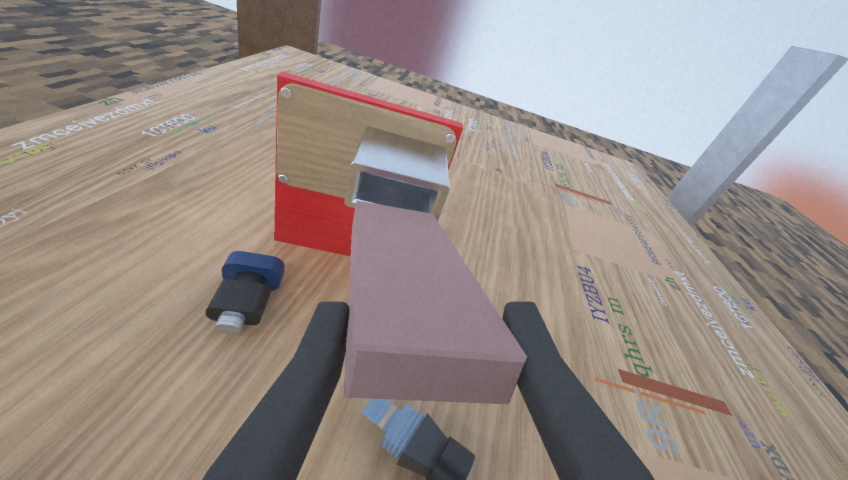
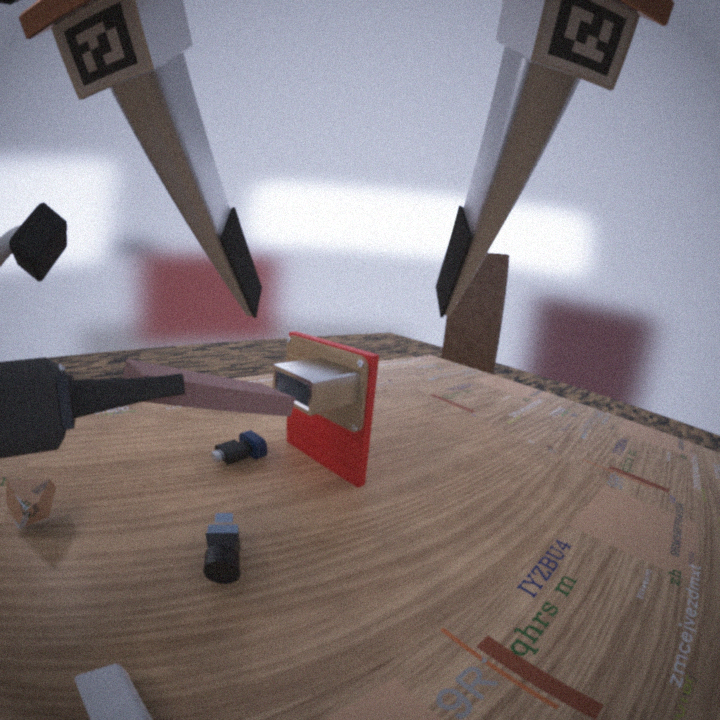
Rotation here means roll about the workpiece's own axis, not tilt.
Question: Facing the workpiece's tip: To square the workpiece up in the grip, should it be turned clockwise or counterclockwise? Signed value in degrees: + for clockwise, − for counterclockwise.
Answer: +13
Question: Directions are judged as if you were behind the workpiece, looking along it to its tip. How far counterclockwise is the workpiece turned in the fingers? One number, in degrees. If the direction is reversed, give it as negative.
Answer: -13
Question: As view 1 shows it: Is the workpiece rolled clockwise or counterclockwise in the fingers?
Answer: clockwise
